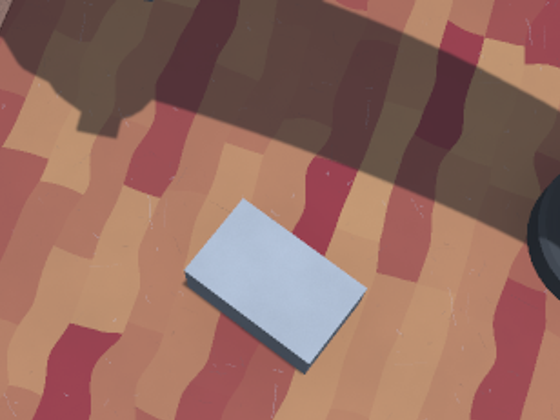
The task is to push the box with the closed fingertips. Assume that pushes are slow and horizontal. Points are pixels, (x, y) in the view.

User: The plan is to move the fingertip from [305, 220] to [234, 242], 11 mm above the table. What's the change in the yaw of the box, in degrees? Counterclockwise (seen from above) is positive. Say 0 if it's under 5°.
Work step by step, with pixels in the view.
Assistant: In the view, it goes mostly left.
The center of mass is at [274, 287].
The push's line passes above the center of mass.
Pushing left, above the center of mass, turns it counterclockwise.
Answer: 29
